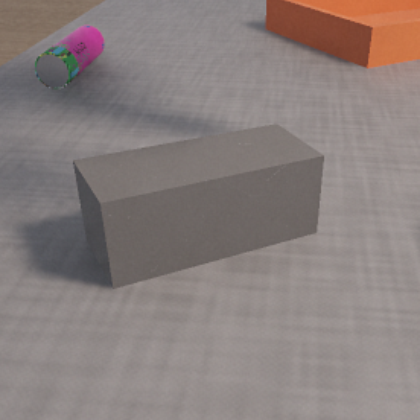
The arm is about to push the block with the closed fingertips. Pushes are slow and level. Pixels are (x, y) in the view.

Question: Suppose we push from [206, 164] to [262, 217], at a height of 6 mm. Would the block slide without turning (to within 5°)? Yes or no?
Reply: No
